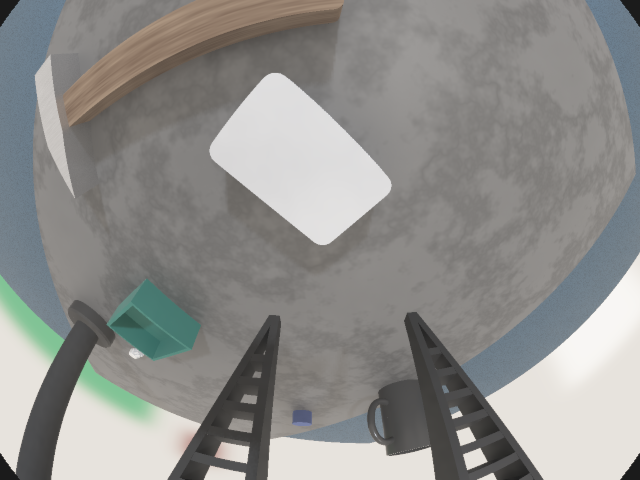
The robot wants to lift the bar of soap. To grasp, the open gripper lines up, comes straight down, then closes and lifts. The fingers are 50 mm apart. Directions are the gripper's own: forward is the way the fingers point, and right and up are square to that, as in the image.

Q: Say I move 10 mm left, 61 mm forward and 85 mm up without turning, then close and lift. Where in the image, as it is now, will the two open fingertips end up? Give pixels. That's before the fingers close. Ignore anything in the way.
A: (266, 84) and (372, 84)

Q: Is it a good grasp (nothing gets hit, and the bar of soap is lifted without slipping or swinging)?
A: No.
